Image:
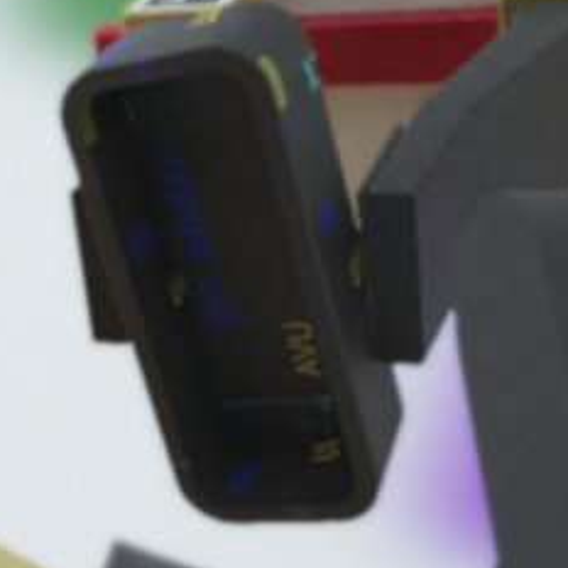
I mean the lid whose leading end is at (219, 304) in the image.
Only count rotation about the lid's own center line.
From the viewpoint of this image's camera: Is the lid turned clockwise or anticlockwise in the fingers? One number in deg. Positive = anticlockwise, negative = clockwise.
9
